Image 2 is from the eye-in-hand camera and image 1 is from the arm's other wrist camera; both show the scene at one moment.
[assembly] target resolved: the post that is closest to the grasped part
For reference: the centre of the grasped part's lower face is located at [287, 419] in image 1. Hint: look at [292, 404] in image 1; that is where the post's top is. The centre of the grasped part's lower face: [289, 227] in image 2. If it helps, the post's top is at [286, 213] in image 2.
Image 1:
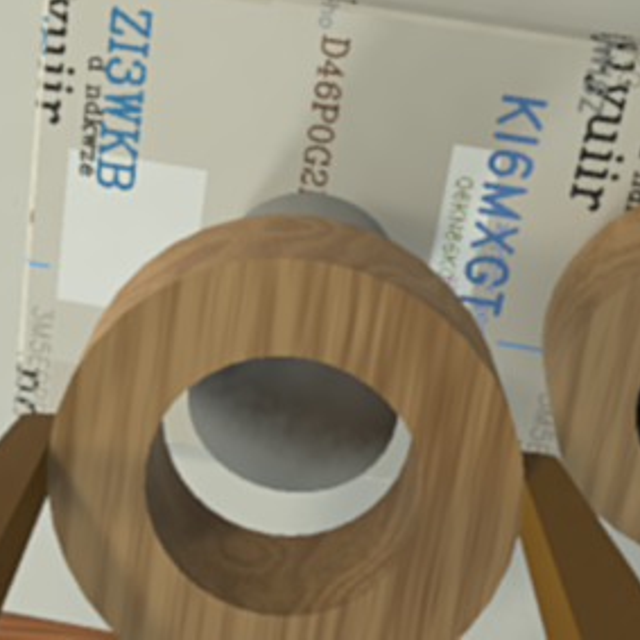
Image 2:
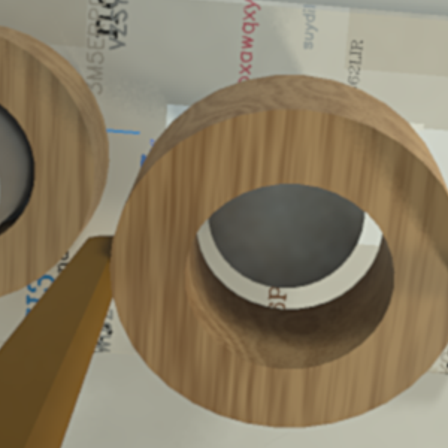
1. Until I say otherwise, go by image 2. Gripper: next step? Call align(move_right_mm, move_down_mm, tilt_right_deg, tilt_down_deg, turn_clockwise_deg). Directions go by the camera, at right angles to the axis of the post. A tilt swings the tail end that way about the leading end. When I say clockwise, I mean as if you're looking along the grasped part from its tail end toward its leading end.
align(-0.3, -1.1, 2, -11, 0)
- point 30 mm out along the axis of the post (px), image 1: [267, 591]
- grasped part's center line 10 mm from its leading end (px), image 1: [284, 460]
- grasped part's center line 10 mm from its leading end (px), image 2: [289, 259]
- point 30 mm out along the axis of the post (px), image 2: [296, 273]
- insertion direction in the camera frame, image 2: [-0.04, -0.18, 0.98]
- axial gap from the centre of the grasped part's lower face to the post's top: 4.5 mm
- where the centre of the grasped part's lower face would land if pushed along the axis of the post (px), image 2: [288, 220]
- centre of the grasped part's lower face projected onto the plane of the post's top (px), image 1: [290, 396]
